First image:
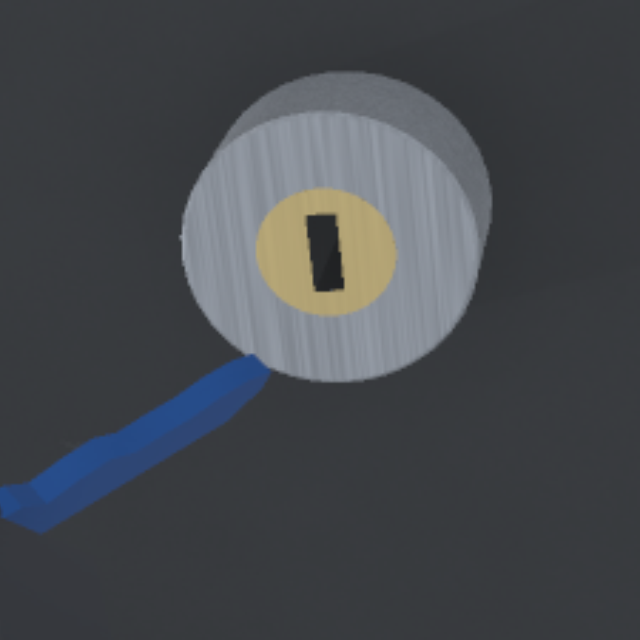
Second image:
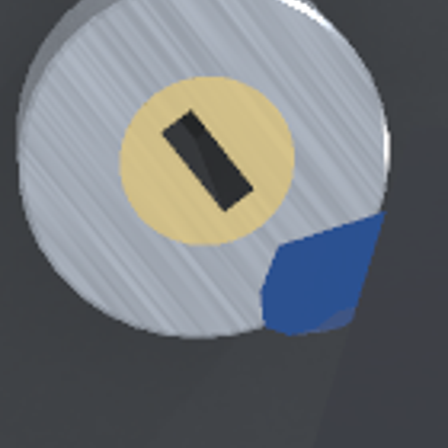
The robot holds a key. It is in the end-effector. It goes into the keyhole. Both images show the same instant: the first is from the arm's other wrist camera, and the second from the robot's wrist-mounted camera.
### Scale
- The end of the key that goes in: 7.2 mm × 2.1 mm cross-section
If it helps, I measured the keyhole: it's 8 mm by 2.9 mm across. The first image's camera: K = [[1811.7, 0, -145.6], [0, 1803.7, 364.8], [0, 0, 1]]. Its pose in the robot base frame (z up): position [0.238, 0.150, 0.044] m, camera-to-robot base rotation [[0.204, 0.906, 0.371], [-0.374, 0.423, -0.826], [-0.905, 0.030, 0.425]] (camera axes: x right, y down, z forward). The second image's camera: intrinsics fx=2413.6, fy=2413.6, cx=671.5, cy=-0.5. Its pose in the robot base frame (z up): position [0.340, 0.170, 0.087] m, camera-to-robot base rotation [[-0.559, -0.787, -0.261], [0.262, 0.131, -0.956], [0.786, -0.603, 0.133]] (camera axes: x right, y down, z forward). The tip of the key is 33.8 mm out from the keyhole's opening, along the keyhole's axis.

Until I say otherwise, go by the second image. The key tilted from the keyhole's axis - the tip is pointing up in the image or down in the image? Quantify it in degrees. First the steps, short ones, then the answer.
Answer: Tip at [276, 308]
10 mm back along its center line: [358, 285]
If it were straight, that would be at [294, 350]
The difference has a component of 54.3 px up in the image
At about 16.18 px/mm, that's 54.3 / 16.18 = 3.4 mm
Its back end leans asin(3.4 / 10) = 20° that way, so its tip points down in the image
Final answer: down, 20°

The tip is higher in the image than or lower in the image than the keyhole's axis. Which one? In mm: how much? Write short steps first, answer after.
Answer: Tip at [276, 308], keyhole at [207, 161]
Gap along the axis ≈ 33.8 mm
Pushed straight in, it lands at [230, 197]
Its miss has a component of 37.2 px down in the image
Scale that way ≈ 12.76 px/mm
Offset = 37.2 / 12.76 = 2.9 mm
Final answer: lower, 2.9 mm

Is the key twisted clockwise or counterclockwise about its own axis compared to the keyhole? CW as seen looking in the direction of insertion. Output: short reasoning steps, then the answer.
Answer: Across its tip, its midline runs from [274, 291] to [278, 325]
Matched to the keyhole, that would run from [266, 295] to [287, 321]
So it's rolled about 36° clockwise
Final answer: clockwise

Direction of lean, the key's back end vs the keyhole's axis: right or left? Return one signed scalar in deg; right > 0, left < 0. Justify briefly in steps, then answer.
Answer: Tip at [276, 308]
10 mm back along its center line: [358, 285]
If it were straight, that would be at [294, 350]
The difference has a component of 68.3 px right
At about 16.7 px/mm, that's 68.3 / 16.7 = 4.1 mm
Its back end leans asin(4.1 / 10) = 24° that way, so its tip points left
Final answer: 24
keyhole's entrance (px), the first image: [325, 252]
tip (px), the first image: [257, 370]
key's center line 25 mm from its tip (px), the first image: [24, 509]
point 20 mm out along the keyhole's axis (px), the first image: [288, 337]
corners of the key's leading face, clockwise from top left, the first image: [252, 353], [271, 371], [262, 387], [244, 369]
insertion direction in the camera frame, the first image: [0.37, -0.42, 0.83]
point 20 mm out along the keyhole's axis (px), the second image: [230, 217]
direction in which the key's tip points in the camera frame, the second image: [-0.62, 0.24, 0.75]
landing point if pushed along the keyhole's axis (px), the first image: [325, 220]
